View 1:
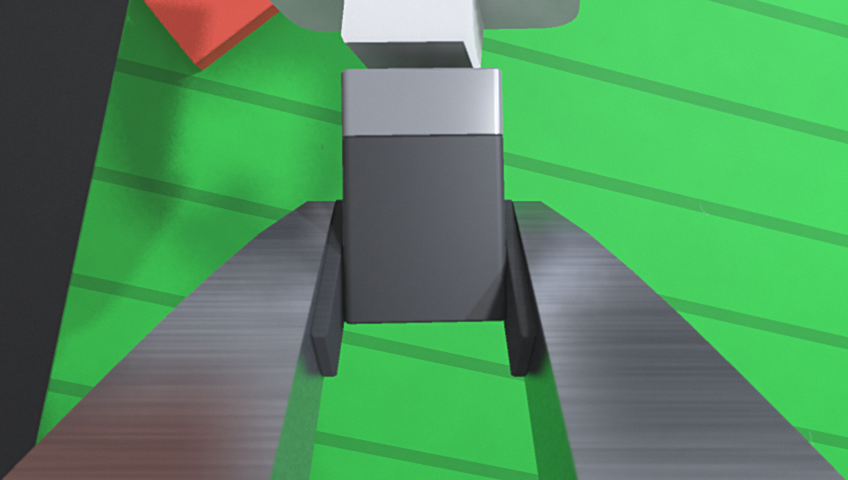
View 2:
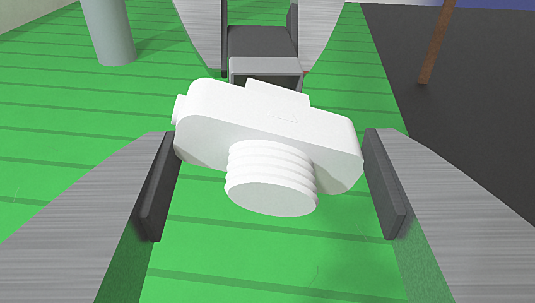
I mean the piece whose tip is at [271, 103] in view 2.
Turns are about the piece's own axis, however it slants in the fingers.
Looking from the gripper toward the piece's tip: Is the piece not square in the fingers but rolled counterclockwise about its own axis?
No

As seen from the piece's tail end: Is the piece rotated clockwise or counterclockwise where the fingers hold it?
Clockwise

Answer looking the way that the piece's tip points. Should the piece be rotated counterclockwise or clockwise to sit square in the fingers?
Counterclockwise
